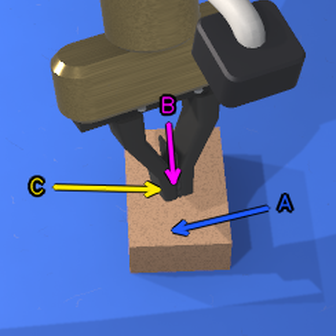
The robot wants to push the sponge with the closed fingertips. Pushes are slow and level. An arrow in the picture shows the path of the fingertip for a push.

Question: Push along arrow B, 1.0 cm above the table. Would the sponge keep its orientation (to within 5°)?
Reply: Yes.
